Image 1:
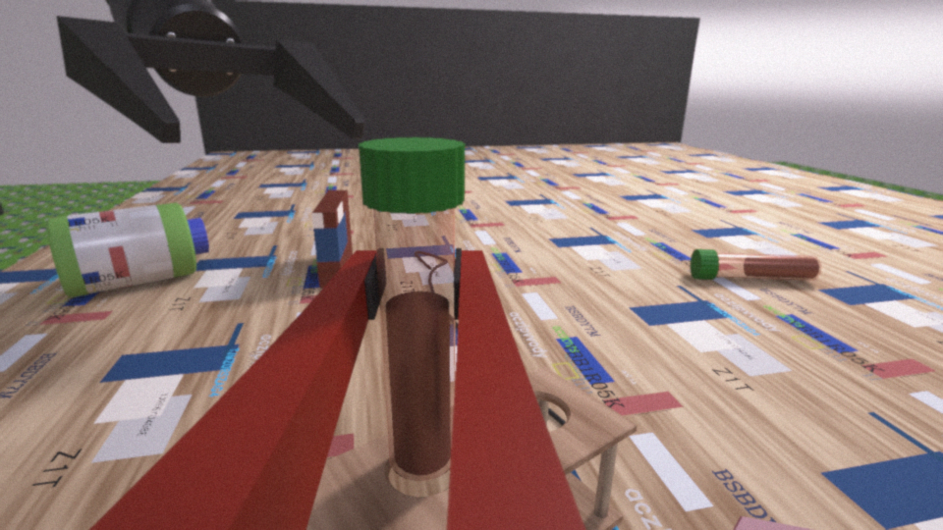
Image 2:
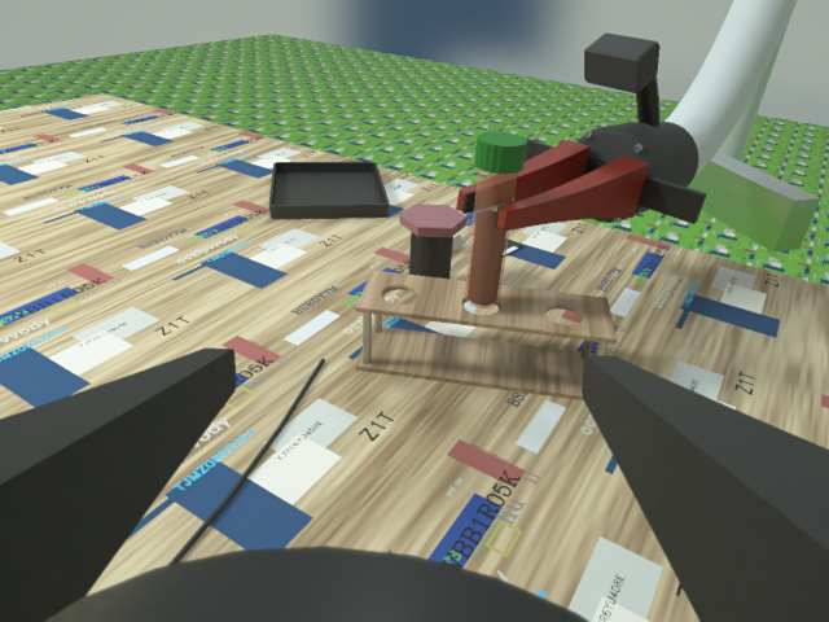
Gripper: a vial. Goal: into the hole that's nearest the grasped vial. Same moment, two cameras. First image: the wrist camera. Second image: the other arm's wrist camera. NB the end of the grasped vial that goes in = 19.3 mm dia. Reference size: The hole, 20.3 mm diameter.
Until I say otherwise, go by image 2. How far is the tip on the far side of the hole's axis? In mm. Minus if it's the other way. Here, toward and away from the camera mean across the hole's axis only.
0
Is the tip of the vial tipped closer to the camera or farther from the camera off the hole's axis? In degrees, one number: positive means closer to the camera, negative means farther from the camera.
0
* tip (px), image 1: [422, 458]
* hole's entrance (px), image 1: [423, 466]
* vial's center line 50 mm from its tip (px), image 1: [417, 303]
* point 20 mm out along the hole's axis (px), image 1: [421, 410]
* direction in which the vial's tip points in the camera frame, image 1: [-0.01, 0.93, 0.36]
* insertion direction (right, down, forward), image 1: [-0.01, 0.93, 0.36]
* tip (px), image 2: [481, 300]
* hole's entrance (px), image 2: [481, 304]
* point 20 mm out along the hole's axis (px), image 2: [485, 272]
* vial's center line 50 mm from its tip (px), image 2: [492, 216]
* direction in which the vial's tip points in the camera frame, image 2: [-0.05, 0.84, 0.53]
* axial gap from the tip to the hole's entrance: 3 mm
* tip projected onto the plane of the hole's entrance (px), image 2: [481, 304]
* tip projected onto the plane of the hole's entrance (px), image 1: [423, 466]
